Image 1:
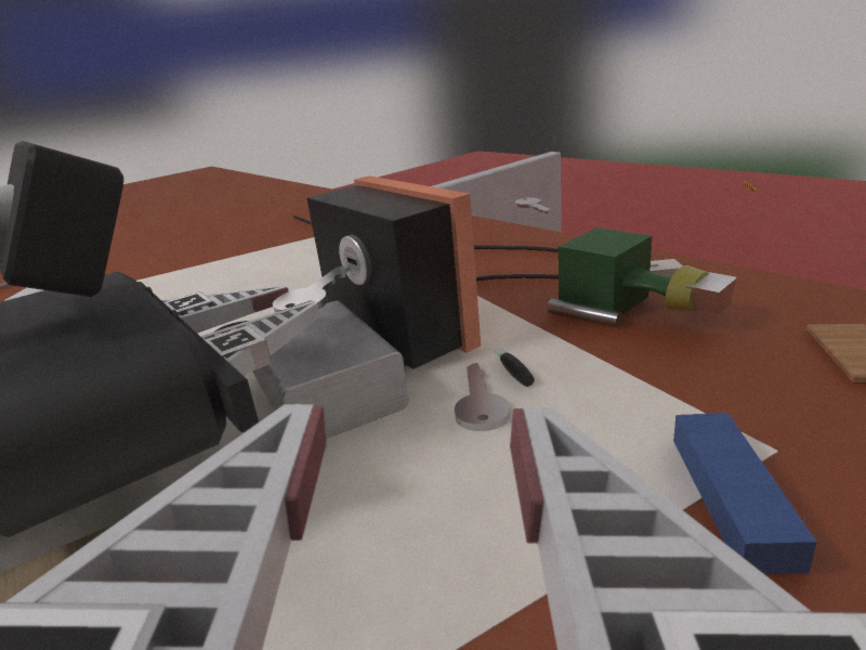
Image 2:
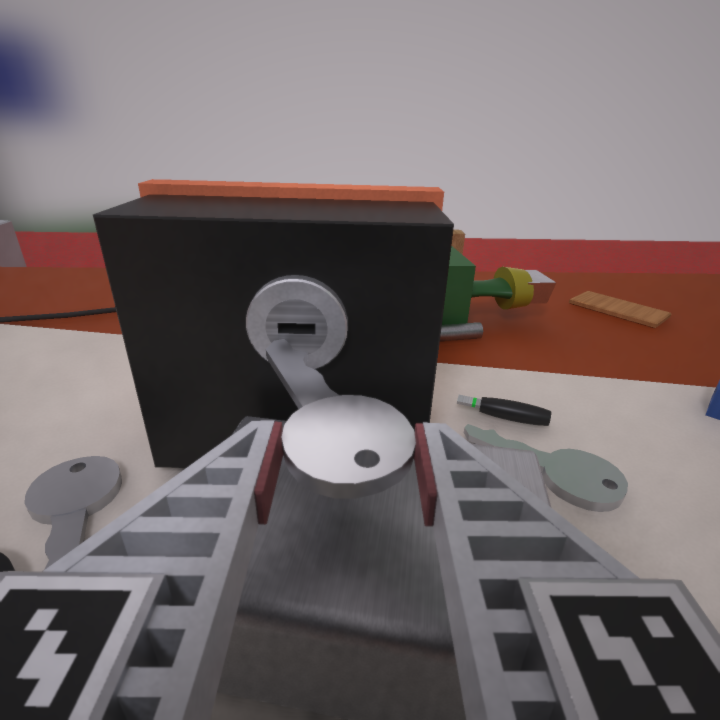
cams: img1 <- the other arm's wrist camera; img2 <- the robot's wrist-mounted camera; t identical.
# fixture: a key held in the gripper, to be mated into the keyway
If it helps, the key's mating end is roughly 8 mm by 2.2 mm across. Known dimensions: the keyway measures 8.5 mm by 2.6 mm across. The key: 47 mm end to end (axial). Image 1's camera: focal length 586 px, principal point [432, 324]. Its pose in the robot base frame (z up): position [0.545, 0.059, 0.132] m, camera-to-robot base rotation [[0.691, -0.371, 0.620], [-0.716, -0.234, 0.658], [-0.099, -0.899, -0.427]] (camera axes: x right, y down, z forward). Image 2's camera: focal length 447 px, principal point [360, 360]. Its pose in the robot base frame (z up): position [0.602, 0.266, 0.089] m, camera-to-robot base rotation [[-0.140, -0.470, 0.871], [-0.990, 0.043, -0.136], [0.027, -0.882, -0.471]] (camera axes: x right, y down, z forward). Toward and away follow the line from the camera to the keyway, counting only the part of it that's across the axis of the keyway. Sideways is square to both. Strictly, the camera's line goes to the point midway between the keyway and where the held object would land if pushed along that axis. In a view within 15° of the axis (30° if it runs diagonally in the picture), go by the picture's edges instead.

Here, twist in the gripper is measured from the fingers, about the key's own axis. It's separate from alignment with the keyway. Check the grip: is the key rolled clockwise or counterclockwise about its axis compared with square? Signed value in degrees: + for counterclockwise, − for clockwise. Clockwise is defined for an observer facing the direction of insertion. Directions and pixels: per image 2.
-1
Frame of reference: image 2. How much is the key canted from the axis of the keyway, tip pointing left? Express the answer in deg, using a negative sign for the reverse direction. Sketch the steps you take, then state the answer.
Tip at [279, 343]
30 mm back along its center line: [332, 418]
If it were straight, that would be at [252, 421]
The difference has a component of 76.1 px right
At about 5.78 px/mm, that's 76.1 / 5.78 = 13.2 mm
Its tail end leans asin(13.2 / 30) = 26° that way, so its tip points left
Final answer: 26
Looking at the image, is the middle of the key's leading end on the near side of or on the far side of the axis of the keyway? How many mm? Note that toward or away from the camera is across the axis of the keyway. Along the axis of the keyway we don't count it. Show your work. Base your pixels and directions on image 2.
Image 2: tip at [279, 343], keyway at [296, 328]
Image 1: tip at [347, 267], keyway at [352, 261]
Let g be the gap along the axis, d the offset away from image 2's camera, and s the offset to the right in image 2
s ≈ -2.6 mm
In image 2 it looks 4.5 mm out along the axis: 0.43 g + 0.9 d + 0.03 s = 4.5
In image 1 it looks 2.9 mm out along the axis: 0.89 g + 0.28 d - 0.35 s = 2.9
Solving: g = 0.7 mm, d = 4.7 mm
Final answer: 4.7 mm to the far side
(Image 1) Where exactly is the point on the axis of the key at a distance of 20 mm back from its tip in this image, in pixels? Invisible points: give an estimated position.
[323, 285]
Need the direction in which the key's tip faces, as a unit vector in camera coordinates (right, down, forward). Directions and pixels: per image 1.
[0.42, -0.47, 0.78]
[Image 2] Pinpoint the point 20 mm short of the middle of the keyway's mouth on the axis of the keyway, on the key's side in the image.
[283, 372]
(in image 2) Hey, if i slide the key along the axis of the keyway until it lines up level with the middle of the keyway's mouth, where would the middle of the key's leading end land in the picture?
[279, 342]
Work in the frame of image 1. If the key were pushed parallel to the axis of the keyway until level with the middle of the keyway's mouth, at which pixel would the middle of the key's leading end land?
[348, 266]
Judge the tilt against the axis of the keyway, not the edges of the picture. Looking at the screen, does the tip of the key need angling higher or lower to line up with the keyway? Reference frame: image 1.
Lower
